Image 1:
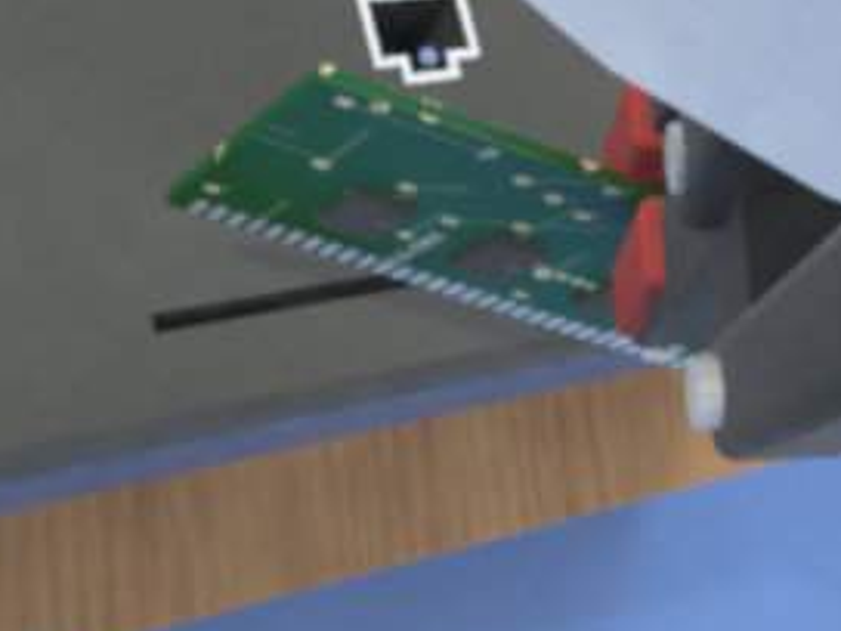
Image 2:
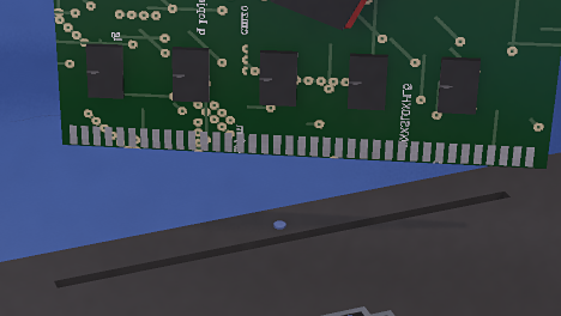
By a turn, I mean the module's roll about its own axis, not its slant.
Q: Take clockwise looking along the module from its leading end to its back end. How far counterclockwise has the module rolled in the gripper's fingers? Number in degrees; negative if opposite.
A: 13
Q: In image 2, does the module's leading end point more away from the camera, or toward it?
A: away
